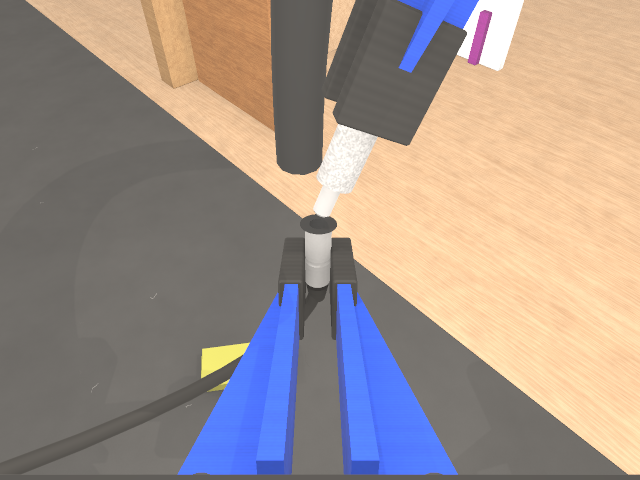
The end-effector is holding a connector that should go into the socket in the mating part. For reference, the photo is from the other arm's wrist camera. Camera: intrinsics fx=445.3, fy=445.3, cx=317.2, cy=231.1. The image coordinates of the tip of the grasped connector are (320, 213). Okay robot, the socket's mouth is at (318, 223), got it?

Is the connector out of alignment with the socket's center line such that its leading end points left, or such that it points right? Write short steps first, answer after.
Leading end at (320, 213)
20 mm back along its center line: (346, 155)
If it were straight, that would be at (322, 151)
The difference has a component of 24.8 px right
At about 3.6 px/mm, that's 24.8 / 3.6 = 6.9 mm
Its rear end leans asin(6.9 / 20) = 20° that way, so its leading end points left
=> left
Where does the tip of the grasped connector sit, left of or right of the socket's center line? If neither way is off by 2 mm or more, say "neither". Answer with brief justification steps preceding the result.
Leading end at (320, 213), socket at (318, 223)
Gap along the axis ≈ 4.3 mm
Pushed straight in, it lands at (320, 225)
Its miss has a component of 1.9 px right
Scale that way ≈ 3.25 px/mm
Offset = 1.9 / 3.25 = 0.6 mm
=> neither
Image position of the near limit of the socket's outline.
(318, 229)
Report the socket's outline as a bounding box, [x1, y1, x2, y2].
[309, 219, 327, 229]
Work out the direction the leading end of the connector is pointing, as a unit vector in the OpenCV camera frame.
[-0.36, 0.79, 0.50]
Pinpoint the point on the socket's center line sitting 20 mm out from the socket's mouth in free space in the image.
(319, 164)
